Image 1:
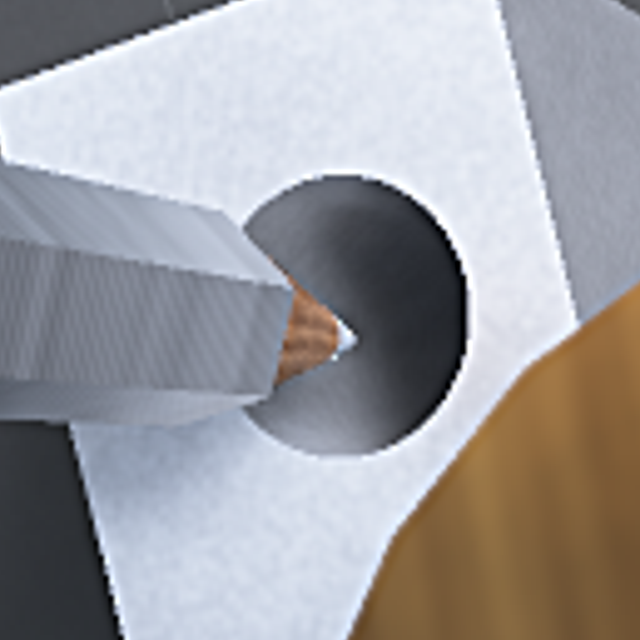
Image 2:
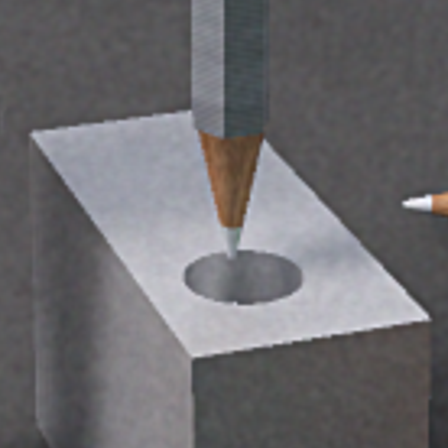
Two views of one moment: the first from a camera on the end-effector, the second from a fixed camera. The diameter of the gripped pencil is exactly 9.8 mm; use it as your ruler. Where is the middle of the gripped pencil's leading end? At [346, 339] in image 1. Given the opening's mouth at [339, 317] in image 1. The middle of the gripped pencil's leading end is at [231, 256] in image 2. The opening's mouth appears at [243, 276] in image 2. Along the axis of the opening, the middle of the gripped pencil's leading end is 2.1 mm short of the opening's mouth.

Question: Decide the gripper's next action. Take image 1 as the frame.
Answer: It's lined up and straight, so slide it straight in.
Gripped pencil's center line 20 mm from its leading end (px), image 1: [174, 316]
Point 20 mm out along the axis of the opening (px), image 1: [168, 290]
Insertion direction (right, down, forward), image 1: [0.32, -0.10, 0.94]
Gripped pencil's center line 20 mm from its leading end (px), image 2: [231, 102]
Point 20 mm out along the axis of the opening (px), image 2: [243, 123]
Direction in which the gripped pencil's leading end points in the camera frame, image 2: [0.02, 0.96, 0.26]
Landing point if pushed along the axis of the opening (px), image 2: [231, 272]
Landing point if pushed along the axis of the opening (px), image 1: [361, 341]
